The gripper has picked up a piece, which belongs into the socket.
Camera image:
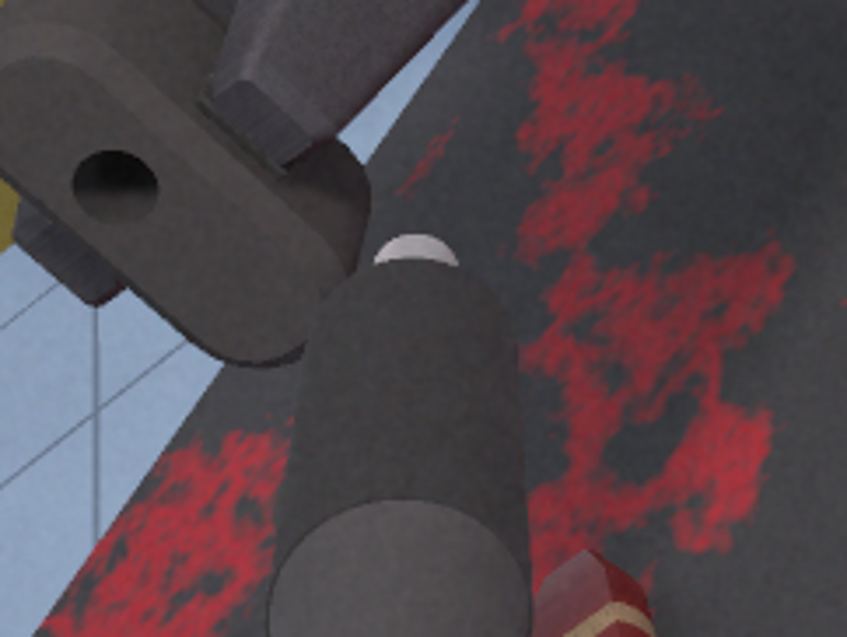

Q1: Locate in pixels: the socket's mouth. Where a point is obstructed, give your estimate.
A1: (115, 188)
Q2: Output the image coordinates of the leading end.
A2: (415, 273)
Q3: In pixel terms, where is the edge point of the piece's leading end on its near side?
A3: (428, 234)
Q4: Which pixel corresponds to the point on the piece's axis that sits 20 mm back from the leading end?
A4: (410, 392)
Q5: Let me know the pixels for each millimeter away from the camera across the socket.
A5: 11.7
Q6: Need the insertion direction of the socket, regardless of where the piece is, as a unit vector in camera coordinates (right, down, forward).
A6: [-0.01, -0.40, 0.92]
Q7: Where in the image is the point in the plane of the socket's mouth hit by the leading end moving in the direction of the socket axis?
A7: (432, 191)
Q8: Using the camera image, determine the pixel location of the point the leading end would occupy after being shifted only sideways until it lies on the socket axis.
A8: (78, 269)
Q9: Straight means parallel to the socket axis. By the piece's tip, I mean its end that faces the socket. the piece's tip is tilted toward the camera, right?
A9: no
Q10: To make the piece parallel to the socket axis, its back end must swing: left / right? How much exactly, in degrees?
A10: 2° left
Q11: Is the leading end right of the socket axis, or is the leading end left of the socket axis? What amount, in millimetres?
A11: 22.1 mm right
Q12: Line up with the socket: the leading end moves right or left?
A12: left
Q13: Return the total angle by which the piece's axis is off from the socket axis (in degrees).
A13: 11
